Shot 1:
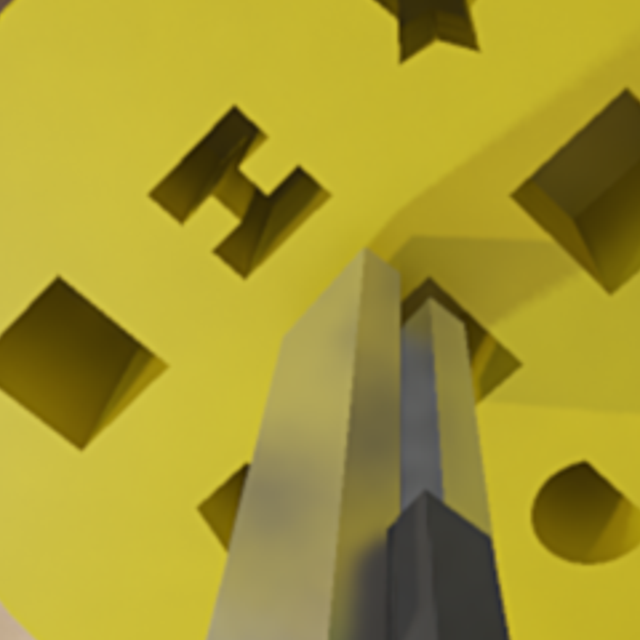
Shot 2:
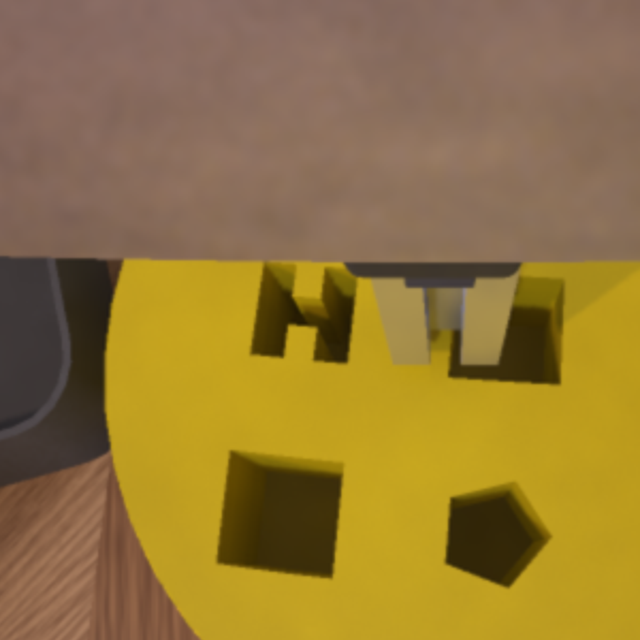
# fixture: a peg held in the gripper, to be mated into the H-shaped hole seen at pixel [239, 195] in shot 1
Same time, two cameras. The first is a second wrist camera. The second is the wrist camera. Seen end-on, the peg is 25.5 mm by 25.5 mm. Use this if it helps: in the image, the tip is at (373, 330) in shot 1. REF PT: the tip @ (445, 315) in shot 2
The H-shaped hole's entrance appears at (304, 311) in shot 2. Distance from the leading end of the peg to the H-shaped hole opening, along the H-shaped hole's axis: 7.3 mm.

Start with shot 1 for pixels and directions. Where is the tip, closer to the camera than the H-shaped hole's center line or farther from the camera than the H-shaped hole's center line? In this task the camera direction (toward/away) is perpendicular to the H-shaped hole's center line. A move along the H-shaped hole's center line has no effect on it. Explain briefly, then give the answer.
Shot 1: tip at (373, 330), H-shaped hole at (239, 195)
Shot 2: tip at (445, 315), H-shaped hole at (304, 311)
Let g be the gap along the axis, d the offset away from shot 1's camera, and s the offset to the right in shot 1
s ≈ 31.6 mm
In shot 1 it looks 12.6 mm out along the axis: 0.34 g + 0.92 d - 0.22 s = 12.6
In shot 2 it looks -17.2 mm out along the axis: 0.32 g - 0.94 d - 0.06 s = -17.2
Solving: g = 7.0 mm, d = 18.7 mm
Answer: farther
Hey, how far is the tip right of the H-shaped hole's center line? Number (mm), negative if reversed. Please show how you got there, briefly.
Tip at (373, 330), H-shaped hole at (239, 195)
Gap along the axis ≈ 7.3 mm
Pushed straight in, it lands at (374, 315)
Its miss has a component of 158.5 px right
Scale that way ≈ 5.02 px/mm
Offset = 158.5 / 5.02 = 31.6 mm
Answer: +31.6
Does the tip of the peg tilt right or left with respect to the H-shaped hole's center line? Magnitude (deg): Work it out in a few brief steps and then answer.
Tip at (373, 330)
50 mm back along its center line: (364, 472)
If it were straight, that would be at (364, 472)
The difference has a component of 0.0 px right
At about 6.55 px/mm, that's 0.0 / 6.55 = 0.0 mm
Its tail end leans asin(0.0 / 50) = 0° that way
Answer: 0 degrees
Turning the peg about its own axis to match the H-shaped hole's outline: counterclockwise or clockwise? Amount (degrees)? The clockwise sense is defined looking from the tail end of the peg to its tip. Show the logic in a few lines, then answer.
Across its tip, its midline runs from (323, 292) to (421, 368)
Matched to the H-shaped hole, that would run from (326, 289) to (418, 371)
So it's rolled about 4° counterclockwise
Answer: 4 degrees clockwise
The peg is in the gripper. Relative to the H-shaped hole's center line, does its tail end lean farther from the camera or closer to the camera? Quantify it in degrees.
0 degrees
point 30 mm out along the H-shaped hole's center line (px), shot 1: (212, 249)
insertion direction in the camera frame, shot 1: [-0.02, -0.35, 0.94]
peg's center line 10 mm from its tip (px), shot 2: (445, 303)
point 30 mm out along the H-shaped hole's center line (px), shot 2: (284, 274)
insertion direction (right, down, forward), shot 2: [0.00, 0.41, 0.91]
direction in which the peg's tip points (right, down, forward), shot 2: [0.00, 0.41, 0.91]
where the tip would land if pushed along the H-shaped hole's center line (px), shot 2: (445, 323)
